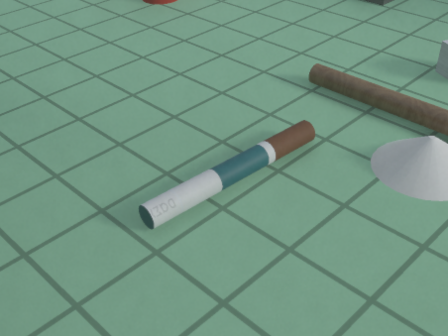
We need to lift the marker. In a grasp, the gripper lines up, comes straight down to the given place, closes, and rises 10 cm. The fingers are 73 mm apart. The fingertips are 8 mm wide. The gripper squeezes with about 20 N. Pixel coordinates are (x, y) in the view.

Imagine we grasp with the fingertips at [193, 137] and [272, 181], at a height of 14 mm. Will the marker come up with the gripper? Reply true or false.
false
